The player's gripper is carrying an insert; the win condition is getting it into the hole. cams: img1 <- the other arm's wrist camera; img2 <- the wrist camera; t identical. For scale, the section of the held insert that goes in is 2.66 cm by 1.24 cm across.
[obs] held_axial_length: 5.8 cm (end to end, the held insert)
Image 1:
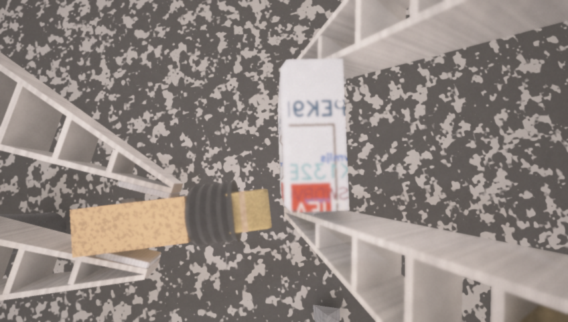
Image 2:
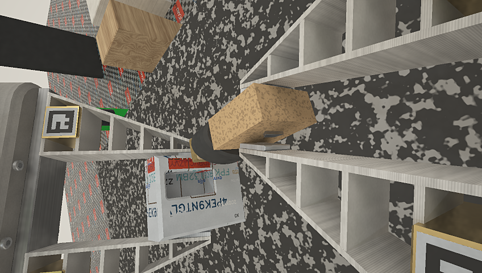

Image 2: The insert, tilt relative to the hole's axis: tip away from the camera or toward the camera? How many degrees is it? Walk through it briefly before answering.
If it were straight, the insert would be seen about 34° from end-on
It's seen about 34° from end-on
Its back end leans 34 - 34 = 0°
Answer: 0 deg
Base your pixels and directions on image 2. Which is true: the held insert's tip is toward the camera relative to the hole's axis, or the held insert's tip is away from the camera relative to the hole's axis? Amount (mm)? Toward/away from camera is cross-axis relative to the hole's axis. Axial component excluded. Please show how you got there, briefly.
Image 2: tip at [212, 150], hole at [192, 182]
Image 1: tip at [269, 205], hole at [281, 158]
Let g be the gap along the axis, d the offset away from image 2's camera, and s the offset downward in image 2
s ≈ -12.8 mm
In image 2 it looks 14.0 mm out along the axis: 0.46 g + 0.88 d + 0.09 s = 14.0
In image 1 it looks 4.9 mm out along the axis: 1.0 g + 0.03 d + 0.01 s = 4.9
Solving: g = 4.6 mm, d = 14.8 mm
Answer: Away, 14.8 mm
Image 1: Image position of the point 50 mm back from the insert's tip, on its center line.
[123, 223]
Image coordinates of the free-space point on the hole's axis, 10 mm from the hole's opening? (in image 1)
[250, 159]
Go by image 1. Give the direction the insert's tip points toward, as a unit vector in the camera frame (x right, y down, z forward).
[0.99, -0.11, 0.08]
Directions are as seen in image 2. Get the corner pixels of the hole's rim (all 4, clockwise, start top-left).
[165, 172], [212, 169], [215, 192], [167, 198]
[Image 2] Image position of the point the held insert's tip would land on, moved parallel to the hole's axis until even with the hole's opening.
[207, 152]
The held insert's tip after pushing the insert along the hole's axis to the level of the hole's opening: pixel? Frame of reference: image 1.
[281, 205]
